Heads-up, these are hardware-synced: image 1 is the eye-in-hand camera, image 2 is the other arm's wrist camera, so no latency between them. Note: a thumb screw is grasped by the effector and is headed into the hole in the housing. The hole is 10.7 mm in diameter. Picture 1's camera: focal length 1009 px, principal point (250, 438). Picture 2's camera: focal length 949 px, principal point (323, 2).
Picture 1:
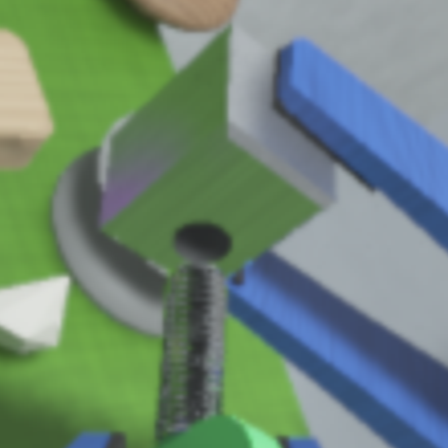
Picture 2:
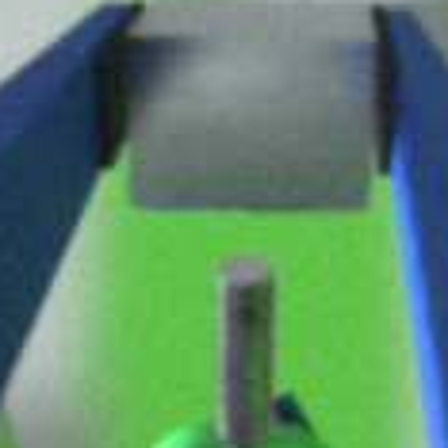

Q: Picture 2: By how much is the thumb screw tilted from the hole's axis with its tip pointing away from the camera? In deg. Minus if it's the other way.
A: 0
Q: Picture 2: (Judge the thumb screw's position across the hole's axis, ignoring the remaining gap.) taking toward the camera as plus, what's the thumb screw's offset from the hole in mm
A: -6.6 mm
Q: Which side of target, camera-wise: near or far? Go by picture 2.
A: Far.
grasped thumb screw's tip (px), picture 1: (197, 281)
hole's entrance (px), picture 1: (202, 243)
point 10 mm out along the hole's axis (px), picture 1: (200, 286)
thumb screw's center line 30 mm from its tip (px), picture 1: (187, 439)
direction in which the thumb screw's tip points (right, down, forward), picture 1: [0.02, -0.84, 0.54]
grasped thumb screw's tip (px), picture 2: (245, 267)
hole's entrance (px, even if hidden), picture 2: (289, 185)
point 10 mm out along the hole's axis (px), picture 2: (288, 245)
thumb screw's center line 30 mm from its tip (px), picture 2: (244, 428)
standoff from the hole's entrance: 17.3 mm
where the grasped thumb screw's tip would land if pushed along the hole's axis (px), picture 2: (246, 168)
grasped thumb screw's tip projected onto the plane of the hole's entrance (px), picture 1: (201, 204)
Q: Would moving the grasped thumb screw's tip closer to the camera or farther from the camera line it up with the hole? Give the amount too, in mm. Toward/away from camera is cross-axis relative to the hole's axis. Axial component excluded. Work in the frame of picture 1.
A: farther, 9.4 mm
